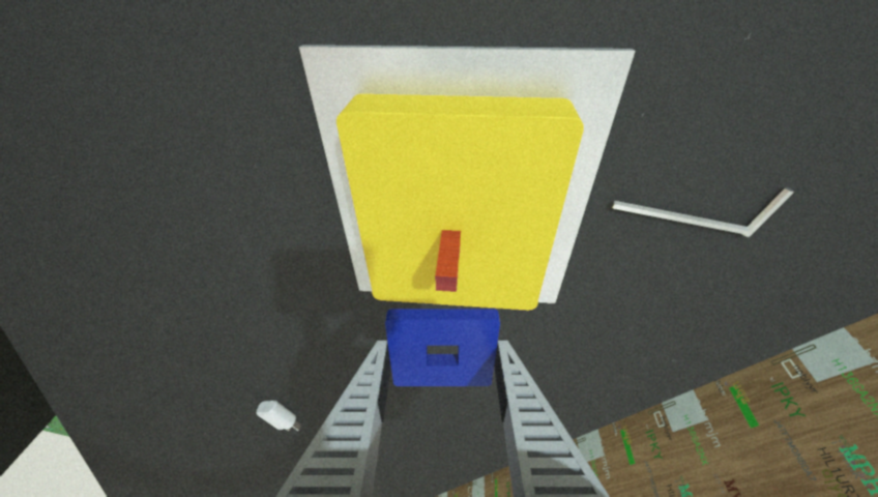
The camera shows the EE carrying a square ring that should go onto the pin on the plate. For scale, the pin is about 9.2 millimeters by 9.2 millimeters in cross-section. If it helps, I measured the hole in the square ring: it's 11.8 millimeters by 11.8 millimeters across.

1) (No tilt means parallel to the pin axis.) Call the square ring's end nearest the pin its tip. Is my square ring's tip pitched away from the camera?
Yes.
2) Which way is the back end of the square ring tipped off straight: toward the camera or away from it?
The back end is tipped toward the camera.
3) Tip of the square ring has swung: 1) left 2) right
1
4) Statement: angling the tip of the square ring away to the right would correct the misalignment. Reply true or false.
true
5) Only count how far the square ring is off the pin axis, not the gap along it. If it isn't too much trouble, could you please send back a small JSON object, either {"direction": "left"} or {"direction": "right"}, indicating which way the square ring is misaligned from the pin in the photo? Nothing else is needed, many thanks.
{"direction": "right"}
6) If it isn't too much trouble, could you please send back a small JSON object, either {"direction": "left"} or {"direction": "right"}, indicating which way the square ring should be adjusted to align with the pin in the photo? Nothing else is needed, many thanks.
{"direction": "left"}
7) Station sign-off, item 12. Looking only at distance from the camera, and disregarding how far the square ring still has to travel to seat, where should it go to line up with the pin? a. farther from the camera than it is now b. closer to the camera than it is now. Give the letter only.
b
